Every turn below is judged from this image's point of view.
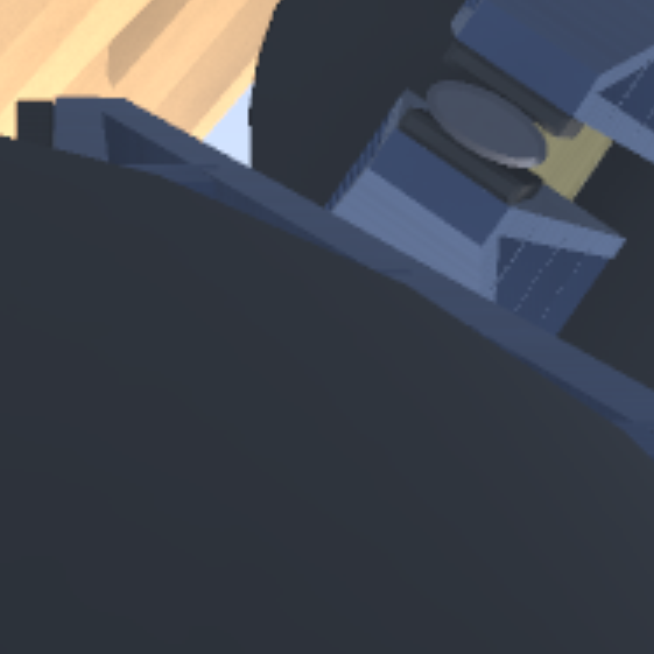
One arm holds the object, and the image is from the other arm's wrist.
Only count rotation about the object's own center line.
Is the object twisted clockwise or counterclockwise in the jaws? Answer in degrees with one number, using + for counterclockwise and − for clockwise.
4
